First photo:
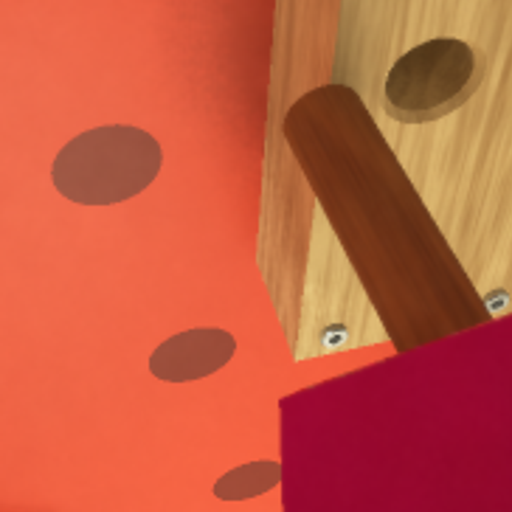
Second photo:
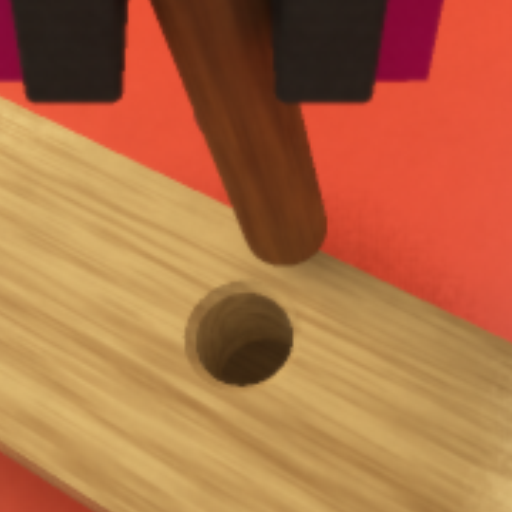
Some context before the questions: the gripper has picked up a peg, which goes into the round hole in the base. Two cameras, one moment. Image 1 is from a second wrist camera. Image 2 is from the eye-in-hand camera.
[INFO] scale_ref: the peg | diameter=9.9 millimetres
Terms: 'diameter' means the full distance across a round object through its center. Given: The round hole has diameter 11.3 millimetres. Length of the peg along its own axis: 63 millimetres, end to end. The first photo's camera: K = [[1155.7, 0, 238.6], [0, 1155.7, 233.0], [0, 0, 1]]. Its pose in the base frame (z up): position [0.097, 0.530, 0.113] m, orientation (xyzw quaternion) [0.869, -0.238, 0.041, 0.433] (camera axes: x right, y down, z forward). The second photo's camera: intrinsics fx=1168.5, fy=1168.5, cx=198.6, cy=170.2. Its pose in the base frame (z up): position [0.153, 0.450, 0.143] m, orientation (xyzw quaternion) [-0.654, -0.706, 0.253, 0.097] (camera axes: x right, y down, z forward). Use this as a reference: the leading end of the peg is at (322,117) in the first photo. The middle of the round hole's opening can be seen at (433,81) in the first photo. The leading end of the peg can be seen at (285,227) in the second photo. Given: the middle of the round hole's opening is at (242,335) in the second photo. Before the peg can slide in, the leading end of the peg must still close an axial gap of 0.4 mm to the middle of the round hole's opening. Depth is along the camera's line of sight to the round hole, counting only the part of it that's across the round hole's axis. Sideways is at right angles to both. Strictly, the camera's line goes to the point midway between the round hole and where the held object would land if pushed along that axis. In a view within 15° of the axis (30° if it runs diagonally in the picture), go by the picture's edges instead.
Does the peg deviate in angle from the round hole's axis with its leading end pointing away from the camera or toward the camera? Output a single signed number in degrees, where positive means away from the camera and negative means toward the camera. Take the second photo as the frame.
3
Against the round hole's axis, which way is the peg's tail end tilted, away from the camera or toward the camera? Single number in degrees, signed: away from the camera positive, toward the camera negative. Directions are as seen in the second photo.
-3
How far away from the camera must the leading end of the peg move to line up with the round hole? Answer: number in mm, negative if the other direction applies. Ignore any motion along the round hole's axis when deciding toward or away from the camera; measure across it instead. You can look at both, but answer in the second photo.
-10.8
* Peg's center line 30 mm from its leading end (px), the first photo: (429,308)
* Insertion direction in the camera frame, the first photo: [-0.28, -0.73, 0.62]
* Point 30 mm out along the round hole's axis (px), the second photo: (189,215)
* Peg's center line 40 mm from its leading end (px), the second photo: (227,44)
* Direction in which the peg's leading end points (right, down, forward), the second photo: [0.19, 0.44, 0.88]
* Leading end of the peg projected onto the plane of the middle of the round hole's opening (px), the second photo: (285,228)
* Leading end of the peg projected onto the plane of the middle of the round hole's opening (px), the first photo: (321,115)
